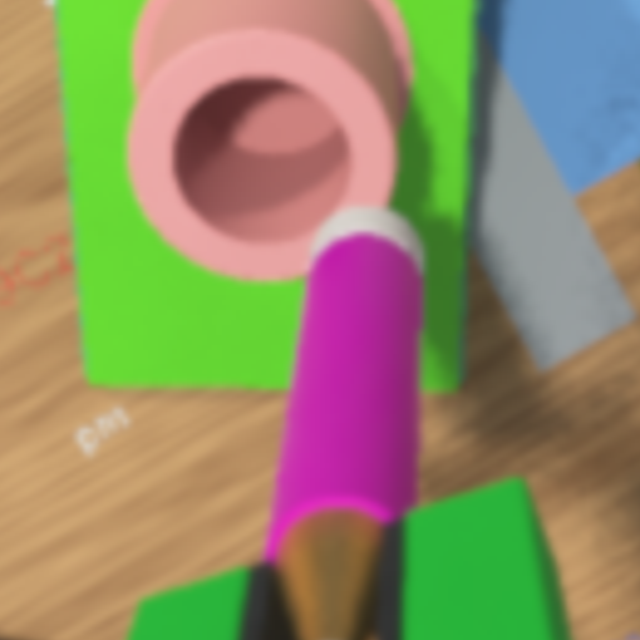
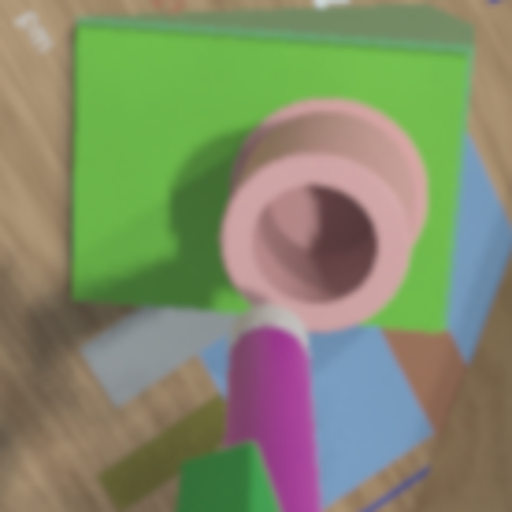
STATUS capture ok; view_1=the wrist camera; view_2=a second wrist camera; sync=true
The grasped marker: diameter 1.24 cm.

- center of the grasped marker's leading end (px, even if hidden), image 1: [367, 257]
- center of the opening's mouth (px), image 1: [261, 162]
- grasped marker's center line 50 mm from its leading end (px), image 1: [350, 447]
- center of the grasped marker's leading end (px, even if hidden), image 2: [267, 339]
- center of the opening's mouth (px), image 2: [314, 244]
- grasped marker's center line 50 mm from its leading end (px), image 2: [271, 480]
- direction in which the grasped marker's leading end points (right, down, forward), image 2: [0.00, -0.34, 0.94]
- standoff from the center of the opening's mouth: 12 mm
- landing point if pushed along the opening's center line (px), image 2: [276, 312]
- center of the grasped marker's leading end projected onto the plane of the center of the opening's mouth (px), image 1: [368, 209]
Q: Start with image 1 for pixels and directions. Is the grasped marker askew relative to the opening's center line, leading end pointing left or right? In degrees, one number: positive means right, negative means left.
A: +2
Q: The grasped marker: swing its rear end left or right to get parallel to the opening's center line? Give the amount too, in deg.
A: right, 2°
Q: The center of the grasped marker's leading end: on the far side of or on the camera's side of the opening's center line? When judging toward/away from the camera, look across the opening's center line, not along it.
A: far side
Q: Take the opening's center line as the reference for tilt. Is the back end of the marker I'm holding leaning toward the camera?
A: Yes.
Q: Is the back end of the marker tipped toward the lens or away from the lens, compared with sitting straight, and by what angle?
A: Toward the lens, 7°
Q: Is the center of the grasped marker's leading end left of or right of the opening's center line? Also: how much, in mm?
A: right, 12 mm
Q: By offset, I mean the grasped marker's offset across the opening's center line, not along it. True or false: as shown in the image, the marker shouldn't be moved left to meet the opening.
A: False
